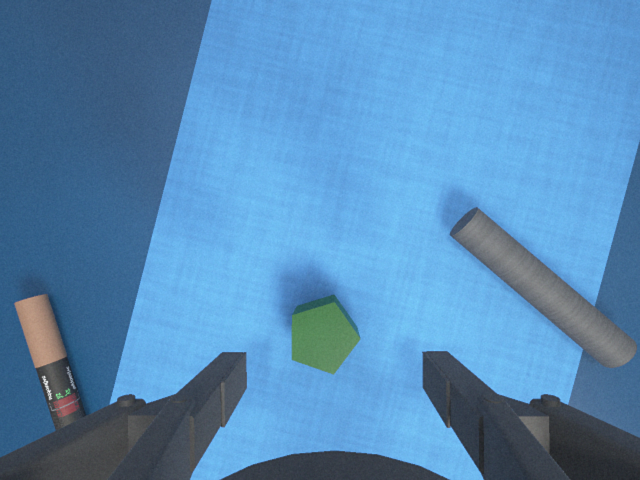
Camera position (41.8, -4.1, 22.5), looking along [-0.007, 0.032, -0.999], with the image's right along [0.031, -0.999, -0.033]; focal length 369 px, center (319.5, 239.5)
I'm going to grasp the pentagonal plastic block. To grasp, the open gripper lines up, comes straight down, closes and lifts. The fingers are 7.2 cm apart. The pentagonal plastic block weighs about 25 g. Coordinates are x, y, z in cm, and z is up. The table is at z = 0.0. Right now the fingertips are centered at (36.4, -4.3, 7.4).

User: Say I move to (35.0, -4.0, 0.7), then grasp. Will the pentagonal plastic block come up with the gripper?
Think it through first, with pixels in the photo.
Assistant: Open fingertips: (266, 352) and (388, 352)
Their height above the table: 0.7 cm
Way in: clear.
The fingers overlap it by 2.0 cm from their tips.
Width at the pads: 3.1 cm
Once gripped, the pads press on it about 20° from head-on.
Weight: about 25 g
Center of mass: (323, 331), 1.3 cm horizontally from the middle of where it's gripped
The pads can hold that.
Answer: Yes.
